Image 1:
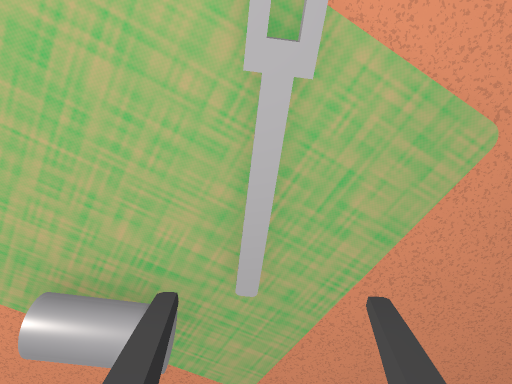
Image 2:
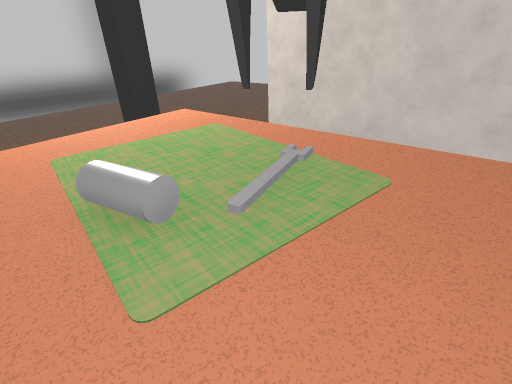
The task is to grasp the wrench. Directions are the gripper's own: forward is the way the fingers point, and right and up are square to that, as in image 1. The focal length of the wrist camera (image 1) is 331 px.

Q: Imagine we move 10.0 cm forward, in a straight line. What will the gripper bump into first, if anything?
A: The table

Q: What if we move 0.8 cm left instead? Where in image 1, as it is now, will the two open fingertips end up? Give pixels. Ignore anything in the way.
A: (152, 295) and (340, 299)

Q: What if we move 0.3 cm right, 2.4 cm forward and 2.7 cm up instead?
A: (195, 181) and (371, 184)
